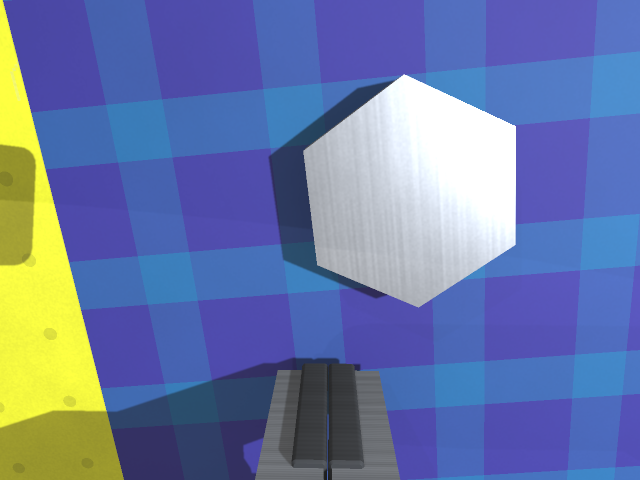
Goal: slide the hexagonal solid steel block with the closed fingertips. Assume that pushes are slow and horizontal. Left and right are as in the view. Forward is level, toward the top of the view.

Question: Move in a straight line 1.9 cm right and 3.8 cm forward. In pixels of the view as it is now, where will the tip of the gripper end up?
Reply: (403, 257)

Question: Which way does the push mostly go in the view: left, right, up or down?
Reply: up

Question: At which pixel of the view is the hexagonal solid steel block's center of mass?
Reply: (407, 194)

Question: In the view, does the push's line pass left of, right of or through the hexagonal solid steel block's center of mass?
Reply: Right of it

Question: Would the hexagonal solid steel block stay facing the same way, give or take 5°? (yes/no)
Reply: no

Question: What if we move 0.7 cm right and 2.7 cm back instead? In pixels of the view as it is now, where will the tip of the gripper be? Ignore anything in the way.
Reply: (351, 470)

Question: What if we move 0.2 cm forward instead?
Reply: (328, 381)

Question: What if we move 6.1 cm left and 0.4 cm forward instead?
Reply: (107, 371)

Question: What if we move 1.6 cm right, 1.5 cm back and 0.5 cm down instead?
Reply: (380, 424)

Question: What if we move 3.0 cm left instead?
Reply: (220, 386)

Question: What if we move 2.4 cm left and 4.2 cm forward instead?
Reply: (233, 239)
